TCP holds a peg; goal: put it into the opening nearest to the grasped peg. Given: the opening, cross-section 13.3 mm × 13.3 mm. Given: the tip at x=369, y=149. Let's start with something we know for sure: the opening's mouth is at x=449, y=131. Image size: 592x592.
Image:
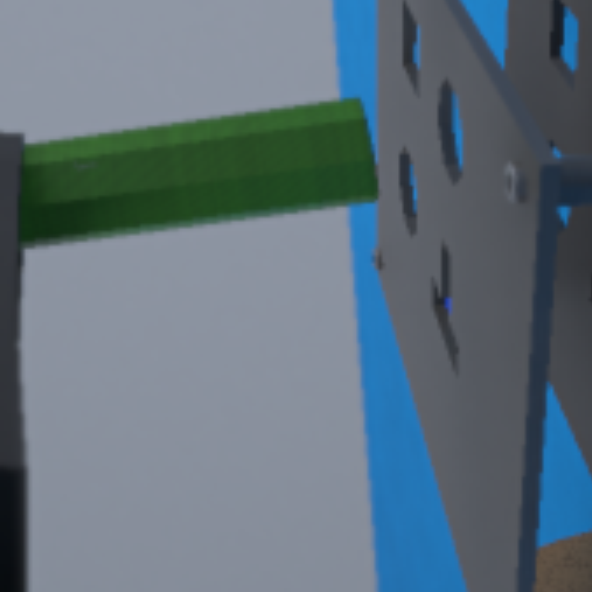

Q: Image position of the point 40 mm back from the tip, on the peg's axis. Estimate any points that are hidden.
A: x=69, y=190
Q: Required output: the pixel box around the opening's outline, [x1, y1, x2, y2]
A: [438, 79, 462, 185]
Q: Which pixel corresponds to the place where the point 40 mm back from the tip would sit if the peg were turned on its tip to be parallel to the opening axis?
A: x=64, y=160
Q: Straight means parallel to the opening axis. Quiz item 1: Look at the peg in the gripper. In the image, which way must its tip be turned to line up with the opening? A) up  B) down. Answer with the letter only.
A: B
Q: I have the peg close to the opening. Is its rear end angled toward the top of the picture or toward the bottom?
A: Bottom
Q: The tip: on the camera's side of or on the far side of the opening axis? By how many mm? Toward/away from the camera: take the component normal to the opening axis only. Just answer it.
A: camera's side, 3.3 mm
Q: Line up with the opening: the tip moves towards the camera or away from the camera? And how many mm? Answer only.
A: away, 3.3 mm
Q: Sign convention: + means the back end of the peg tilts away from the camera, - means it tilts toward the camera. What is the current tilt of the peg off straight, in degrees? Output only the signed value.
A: +4
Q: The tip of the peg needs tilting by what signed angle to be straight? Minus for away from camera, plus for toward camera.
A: -4°
